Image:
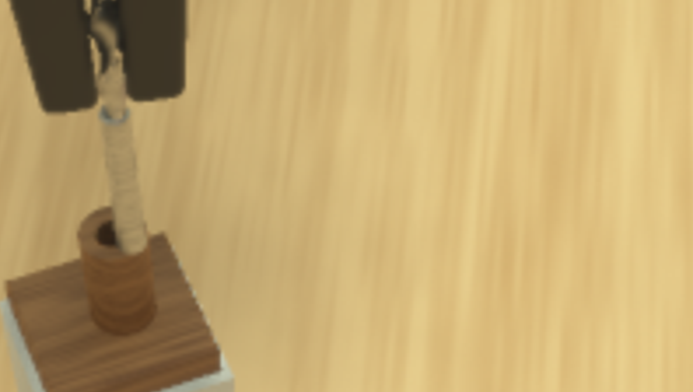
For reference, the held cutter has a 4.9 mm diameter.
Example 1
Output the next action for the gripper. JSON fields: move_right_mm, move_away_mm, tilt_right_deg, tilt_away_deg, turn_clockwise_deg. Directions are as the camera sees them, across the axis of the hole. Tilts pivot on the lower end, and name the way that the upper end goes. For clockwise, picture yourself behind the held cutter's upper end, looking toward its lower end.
{"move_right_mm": -2.9, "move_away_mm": 3.1, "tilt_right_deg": 0, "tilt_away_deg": 0, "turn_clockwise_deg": 0}
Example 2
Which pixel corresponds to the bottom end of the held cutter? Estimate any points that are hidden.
(131, 244)
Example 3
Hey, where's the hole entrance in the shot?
(112, 232)
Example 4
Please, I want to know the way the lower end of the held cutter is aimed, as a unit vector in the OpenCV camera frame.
[0.04, 0.53, 0.85]
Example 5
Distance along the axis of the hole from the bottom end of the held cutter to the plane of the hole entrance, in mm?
0.2 mm
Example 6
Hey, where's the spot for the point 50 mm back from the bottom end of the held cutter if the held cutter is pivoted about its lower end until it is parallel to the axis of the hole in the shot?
(101, 15)
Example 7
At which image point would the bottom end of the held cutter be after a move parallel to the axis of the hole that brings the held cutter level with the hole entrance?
(131, 244)
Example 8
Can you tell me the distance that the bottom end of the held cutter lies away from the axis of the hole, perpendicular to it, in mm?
4.2 mm
